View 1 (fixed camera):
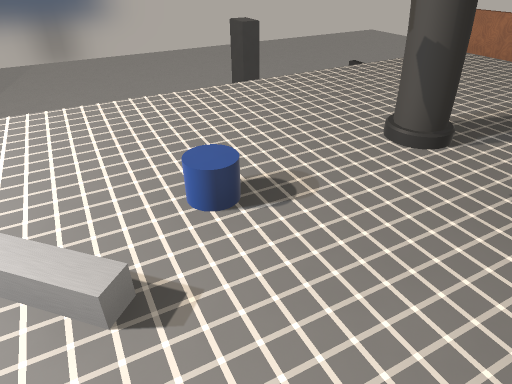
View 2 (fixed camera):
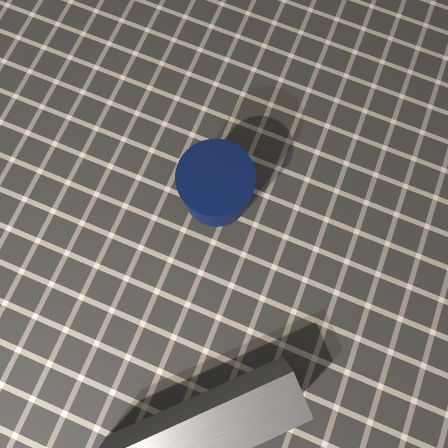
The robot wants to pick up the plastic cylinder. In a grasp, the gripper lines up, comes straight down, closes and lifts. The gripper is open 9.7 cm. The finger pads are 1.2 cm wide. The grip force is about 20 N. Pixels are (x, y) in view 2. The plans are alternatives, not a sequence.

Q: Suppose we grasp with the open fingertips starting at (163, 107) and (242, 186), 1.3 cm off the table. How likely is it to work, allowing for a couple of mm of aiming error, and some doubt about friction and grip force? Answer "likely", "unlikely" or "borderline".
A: unlikely

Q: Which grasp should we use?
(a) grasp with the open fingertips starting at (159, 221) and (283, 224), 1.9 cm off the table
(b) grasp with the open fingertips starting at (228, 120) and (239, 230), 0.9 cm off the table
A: (b)

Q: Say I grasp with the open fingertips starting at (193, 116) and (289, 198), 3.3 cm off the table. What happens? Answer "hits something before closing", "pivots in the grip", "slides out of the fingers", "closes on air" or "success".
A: slides out of the fingers
